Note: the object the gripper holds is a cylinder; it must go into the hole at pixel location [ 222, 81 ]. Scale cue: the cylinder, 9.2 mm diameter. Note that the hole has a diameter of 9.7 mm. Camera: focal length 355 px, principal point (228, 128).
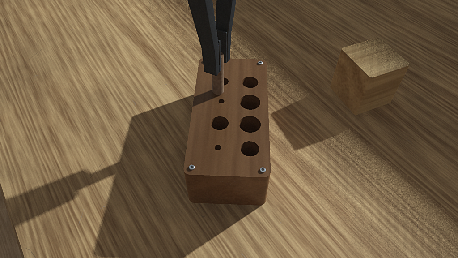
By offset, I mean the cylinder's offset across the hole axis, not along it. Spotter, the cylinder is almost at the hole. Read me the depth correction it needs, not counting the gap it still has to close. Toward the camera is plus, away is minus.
-12.1 mm
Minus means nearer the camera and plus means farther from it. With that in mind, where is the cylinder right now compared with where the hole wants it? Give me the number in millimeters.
-12.1 mm
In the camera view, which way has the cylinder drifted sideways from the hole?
To the left
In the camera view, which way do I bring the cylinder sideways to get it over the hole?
To the right
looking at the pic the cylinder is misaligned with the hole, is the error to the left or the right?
to the left
